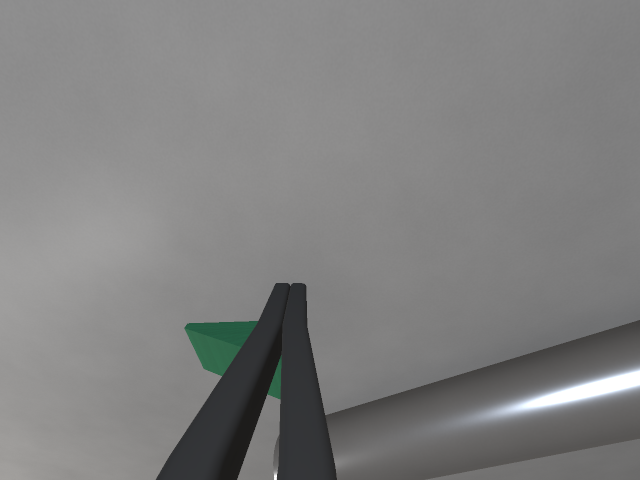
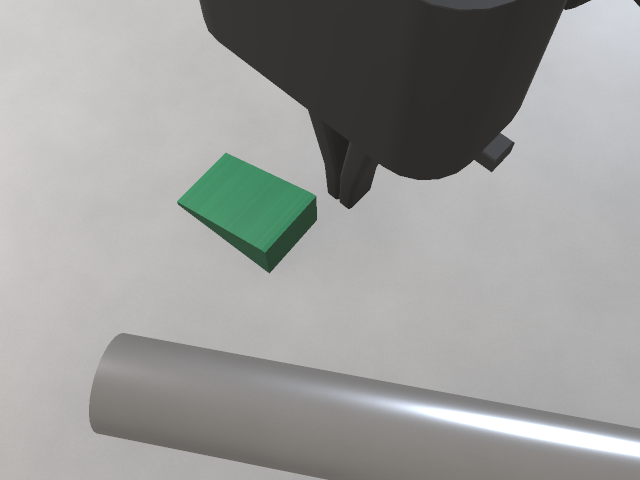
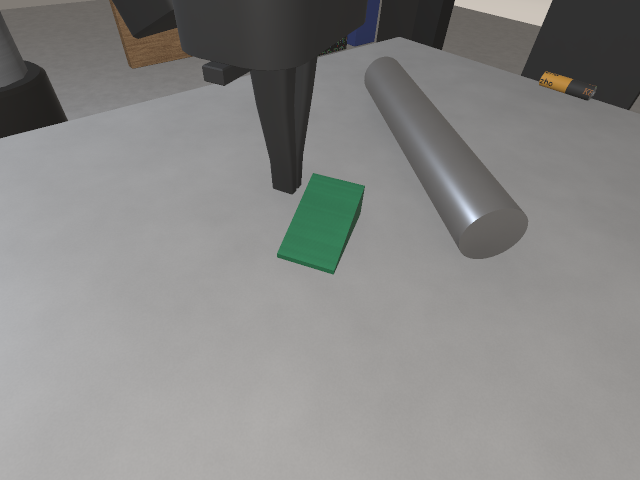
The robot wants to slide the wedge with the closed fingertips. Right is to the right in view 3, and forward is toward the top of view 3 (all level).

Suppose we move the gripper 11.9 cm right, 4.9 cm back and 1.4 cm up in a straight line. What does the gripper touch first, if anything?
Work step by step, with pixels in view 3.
Path of the gripper's tip: (287, 186) to (511, 228)
Height above the table: 0.4 cm to 1.9 cm
After 1.2 cm, a finger hits the wedge at (315, 145).
Answer: The wedge
